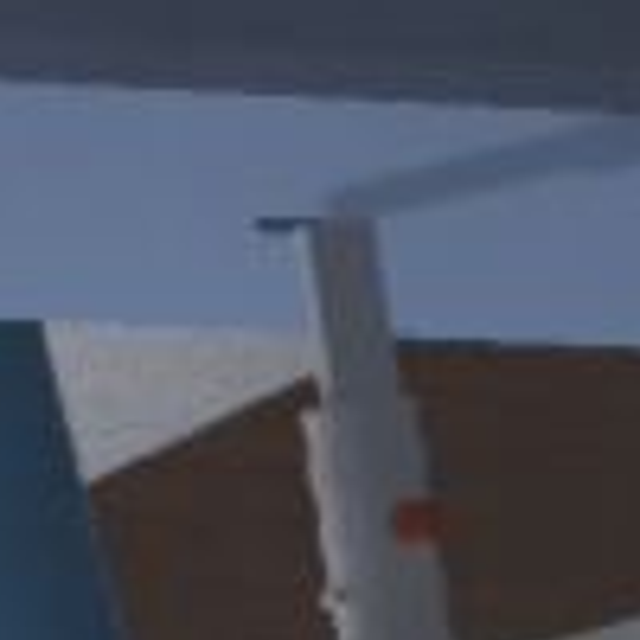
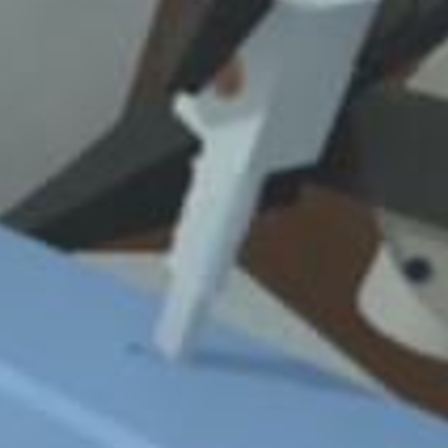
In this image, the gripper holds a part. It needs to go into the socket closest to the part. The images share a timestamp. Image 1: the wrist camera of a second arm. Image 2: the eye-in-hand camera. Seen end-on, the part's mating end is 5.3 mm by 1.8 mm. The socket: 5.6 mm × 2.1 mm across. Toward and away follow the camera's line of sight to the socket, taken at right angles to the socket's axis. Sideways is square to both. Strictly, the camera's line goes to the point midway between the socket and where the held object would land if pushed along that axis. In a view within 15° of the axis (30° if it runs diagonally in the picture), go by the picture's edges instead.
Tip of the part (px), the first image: (330, 224)
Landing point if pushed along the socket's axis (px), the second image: (168, 354)
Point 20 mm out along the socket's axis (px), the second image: (195, 178)
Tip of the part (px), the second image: (170, 348)
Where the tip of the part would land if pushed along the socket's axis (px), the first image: (329, 213)
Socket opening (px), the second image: (150, 354)

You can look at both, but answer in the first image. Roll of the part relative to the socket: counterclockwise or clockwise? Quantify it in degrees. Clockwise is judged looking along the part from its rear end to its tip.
Unclear from this view: somewhere between 42 degrees clockwise and 11 degrees clockwise. A closer look or another angle would help.
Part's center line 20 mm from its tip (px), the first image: (382, 561)
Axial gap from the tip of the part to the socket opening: 0.1 cm
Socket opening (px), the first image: (296, 225)
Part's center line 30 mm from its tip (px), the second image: (251, 112)
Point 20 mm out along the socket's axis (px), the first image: (322, 549)

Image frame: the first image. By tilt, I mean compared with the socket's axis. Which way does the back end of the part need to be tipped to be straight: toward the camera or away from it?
The back end needs to be tipped toward the camera.

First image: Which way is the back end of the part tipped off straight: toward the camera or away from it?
The back end is tipped away from the camera.

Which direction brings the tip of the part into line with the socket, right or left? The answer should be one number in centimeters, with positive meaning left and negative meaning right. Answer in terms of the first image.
0.2

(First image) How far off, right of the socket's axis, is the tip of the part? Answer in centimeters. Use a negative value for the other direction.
0.2

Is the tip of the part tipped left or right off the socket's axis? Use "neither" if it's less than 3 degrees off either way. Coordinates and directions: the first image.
Left

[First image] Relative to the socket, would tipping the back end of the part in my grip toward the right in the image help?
No

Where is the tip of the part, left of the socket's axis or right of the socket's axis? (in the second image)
Right
